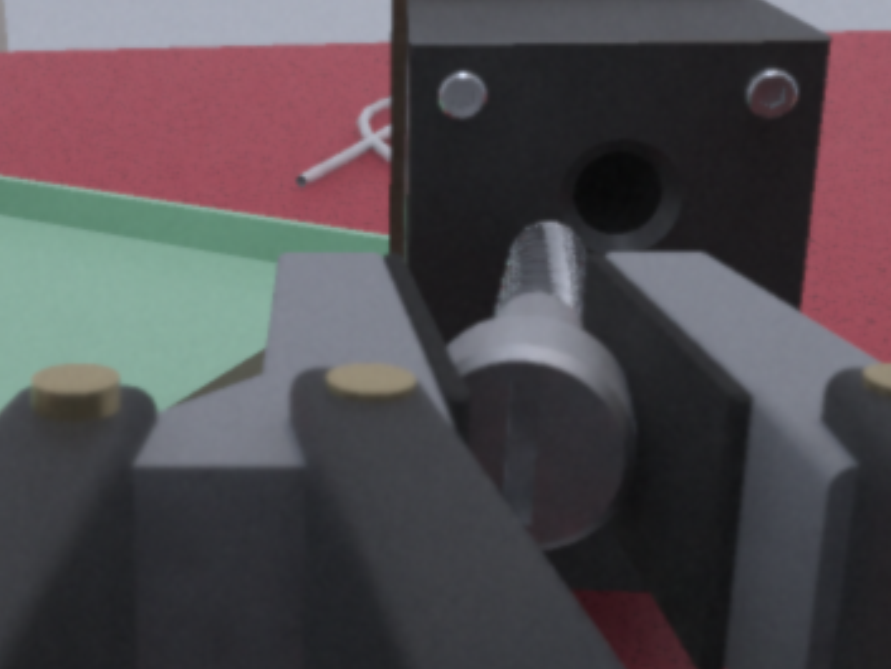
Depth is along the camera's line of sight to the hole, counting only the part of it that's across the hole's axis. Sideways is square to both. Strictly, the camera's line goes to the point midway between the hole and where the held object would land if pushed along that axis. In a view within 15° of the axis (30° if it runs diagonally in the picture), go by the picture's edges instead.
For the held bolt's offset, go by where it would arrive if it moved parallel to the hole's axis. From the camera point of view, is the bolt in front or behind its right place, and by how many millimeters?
Behind, 2 mm
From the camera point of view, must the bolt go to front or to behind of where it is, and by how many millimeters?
To front, 2 mm
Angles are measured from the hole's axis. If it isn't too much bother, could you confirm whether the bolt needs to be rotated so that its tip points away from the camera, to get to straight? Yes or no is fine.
No
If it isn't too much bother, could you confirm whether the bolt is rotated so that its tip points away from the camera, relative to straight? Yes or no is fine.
Yes
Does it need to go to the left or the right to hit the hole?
right
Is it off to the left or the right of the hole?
left
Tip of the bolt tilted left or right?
Right
